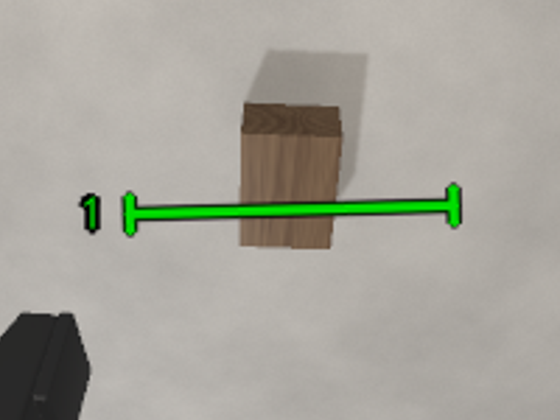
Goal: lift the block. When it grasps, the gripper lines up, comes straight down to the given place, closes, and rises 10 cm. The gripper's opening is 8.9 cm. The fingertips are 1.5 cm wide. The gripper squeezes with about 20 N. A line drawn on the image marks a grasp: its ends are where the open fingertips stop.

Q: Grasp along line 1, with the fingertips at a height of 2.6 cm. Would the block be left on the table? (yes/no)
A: yes
